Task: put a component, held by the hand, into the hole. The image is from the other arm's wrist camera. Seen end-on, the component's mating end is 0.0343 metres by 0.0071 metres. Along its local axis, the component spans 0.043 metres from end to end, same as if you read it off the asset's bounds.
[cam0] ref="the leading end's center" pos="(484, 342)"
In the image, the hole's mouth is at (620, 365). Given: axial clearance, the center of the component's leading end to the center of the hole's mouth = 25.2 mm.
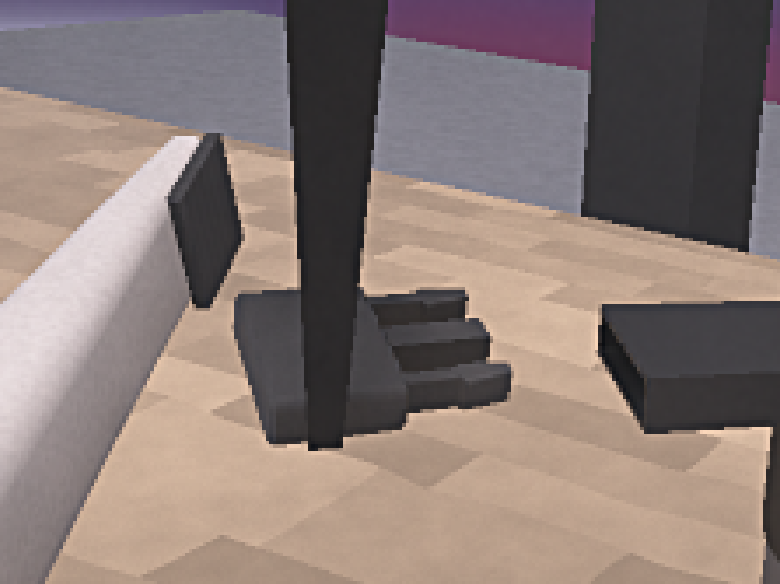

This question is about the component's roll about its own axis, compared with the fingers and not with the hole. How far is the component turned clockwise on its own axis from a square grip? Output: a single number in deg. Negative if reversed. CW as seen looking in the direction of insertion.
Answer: 0
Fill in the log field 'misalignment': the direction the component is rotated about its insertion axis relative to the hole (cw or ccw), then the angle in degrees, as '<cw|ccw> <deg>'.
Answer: cw 11
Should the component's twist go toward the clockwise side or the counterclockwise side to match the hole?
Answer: counterclockwise
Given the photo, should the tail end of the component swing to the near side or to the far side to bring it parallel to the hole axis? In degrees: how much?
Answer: far side, 10 degrees
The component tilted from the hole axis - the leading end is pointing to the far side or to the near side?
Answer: far side
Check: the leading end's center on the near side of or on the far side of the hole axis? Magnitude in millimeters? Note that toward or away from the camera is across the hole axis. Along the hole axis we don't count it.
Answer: Hard to tell from this view: probably between 1.0 mm to the near side and 11.0 mm to the far side. I'd look again from closer, or from another side.
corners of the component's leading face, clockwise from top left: (463, 287), (512, 370), (508, 402), (459, 317)
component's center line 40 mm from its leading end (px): (270, 364)
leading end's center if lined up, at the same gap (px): (491, 371)
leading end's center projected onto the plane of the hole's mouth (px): (610, 337)
